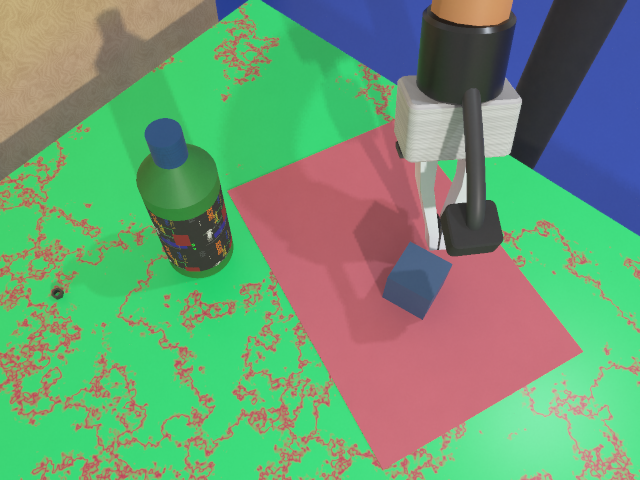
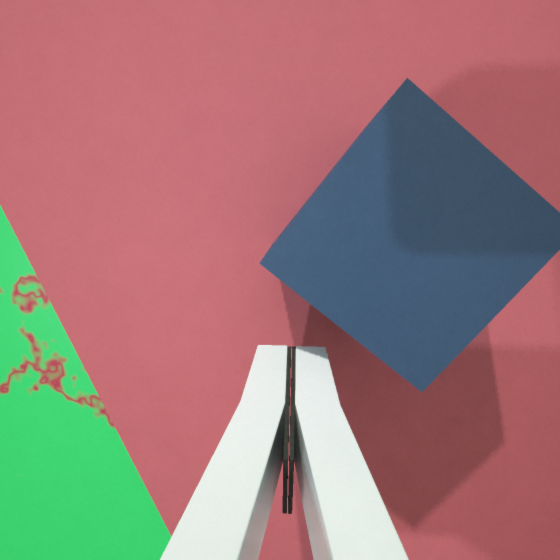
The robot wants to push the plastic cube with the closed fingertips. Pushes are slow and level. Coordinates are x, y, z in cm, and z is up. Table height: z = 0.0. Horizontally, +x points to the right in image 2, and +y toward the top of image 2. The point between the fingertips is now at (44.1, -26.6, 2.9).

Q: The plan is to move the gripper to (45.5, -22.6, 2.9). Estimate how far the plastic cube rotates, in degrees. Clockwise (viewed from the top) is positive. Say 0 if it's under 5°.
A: 29
